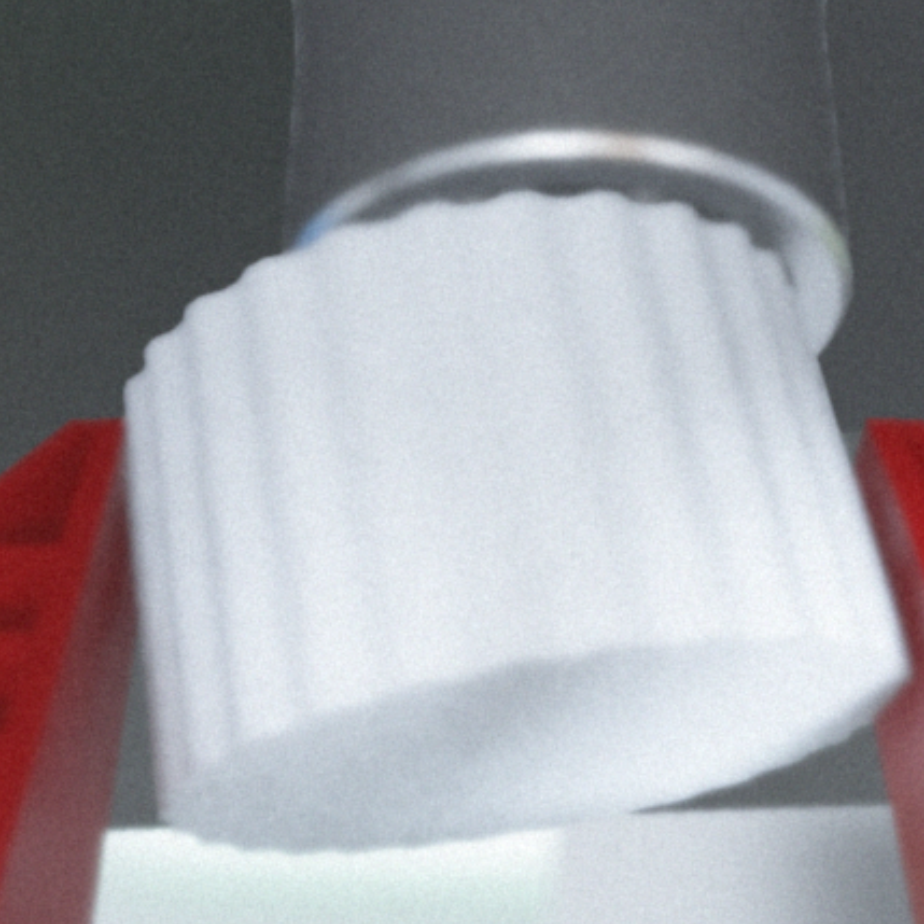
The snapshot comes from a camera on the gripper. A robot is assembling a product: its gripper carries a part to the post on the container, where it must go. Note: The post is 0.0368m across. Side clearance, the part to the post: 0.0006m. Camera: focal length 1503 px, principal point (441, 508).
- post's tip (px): (561, 324)
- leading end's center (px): (463, 393)
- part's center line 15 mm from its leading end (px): (507, 616)
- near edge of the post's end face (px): (570, 154)
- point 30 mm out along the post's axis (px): (568, 778)
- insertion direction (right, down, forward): [0.02, -0.91, 0.41]
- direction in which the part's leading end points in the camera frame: [-0.17, -0.91, 0.39]
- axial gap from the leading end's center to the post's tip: 6 mm
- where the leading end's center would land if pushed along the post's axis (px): (464, 315)
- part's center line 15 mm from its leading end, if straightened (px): (460, 617)
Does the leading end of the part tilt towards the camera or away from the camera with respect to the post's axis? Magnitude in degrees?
2 degrees towards
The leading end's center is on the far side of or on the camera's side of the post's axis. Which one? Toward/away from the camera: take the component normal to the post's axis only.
camera's side
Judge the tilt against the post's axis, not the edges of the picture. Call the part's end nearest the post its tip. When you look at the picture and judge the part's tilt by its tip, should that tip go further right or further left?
The tip should go further right.
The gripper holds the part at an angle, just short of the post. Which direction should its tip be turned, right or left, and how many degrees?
Right, 11 degrees
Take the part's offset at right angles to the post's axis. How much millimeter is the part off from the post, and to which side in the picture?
6 mm to the left
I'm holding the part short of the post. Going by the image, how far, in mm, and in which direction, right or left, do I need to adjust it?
6 mm, right
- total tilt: 11 degrees
